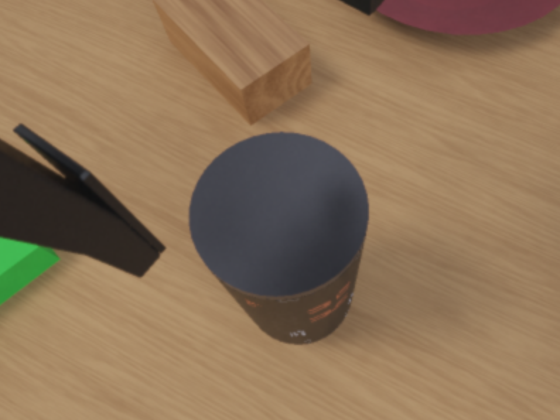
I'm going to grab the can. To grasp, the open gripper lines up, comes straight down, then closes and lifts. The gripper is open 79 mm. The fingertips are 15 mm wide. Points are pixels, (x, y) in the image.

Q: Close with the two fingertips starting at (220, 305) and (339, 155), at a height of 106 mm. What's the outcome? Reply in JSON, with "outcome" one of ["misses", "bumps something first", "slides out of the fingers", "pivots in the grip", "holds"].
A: {"outcome": "holds"}
